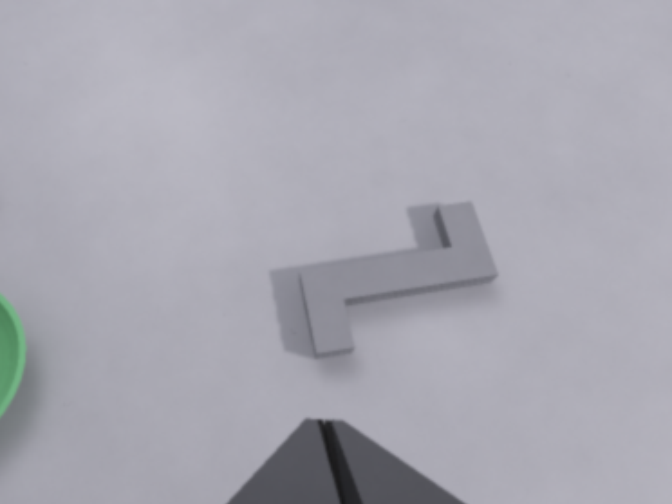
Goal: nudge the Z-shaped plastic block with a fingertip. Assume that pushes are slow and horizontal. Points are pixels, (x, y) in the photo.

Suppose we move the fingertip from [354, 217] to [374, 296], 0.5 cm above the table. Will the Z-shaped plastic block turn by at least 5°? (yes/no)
yes

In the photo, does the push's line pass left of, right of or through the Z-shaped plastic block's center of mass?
Left of it

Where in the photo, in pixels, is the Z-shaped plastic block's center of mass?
[396, 276]

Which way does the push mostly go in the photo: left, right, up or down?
down
